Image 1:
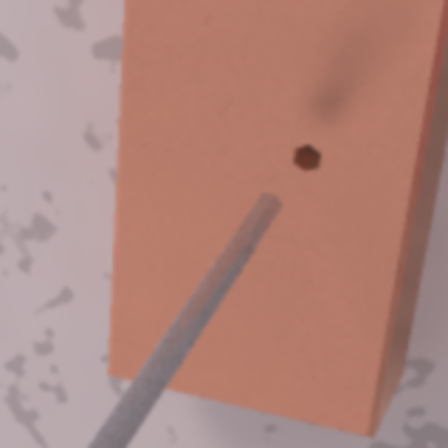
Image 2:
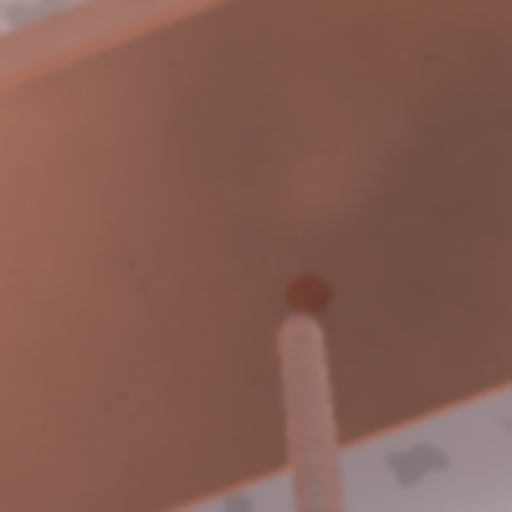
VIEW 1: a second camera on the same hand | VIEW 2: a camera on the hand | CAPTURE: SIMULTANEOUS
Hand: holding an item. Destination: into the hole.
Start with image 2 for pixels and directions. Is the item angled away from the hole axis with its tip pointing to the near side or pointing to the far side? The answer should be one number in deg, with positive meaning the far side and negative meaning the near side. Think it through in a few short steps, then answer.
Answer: If it were straight, the item would be seen about 20° from end-on
It's seen about 18° from end-on
Its rear end leans 20 - 18 = 2° to the near side, so its tip points to the far side
Final answer: 2

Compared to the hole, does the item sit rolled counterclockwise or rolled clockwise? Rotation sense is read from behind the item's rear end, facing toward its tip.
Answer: clockwise

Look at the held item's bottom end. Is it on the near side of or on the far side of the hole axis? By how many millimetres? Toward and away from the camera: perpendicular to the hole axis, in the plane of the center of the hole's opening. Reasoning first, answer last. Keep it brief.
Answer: Image 2: tip at [300, 332], hole at [308, 294]
Image 1: tip at [269, 204], hole at [307, 158]
Let g be the gap along the axis, d the offset away from image 2's camera, and s the offset to the right in image 2
s ≈ -0.4 mm
In image 2 it looks 2.8 mm out along the axis: 0.33 g + 0.94 d = 2.8
In image 1 it looks 6.2 mm out along the axis: 0.54 g + 0.1 d - 0.84 s = 6.2
Solving: g = 11.0 mm, d = -0.9 mm
Final answer: 0.9 mm to the near side

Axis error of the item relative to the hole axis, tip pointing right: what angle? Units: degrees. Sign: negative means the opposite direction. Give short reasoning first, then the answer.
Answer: Tip at [300, 332]
30 mm back along its center line: [316, 479]
If it were straight, that would be at [285, 492]
The difference has a component of 29.5 px right
At about 15.7 px/mm, that's 29.5 / 15.7 = 1.9 mm
Its rear end leans asin(1.9 / 30) = 4° that way, so its tip points left
Final answer: -4

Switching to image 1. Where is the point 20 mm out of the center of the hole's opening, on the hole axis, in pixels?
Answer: [254, 247]

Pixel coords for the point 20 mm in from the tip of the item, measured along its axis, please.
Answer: [214, 287]

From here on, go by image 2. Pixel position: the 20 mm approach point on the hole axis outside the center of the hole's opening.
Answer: [300, 388]

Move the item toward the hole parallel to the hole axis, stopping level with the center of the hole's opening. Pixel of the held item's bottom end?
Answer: [304, 281]

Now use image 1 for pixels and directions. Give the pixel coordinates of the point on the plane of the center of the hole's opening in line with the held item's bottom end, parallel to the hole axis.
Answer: [298, 155]
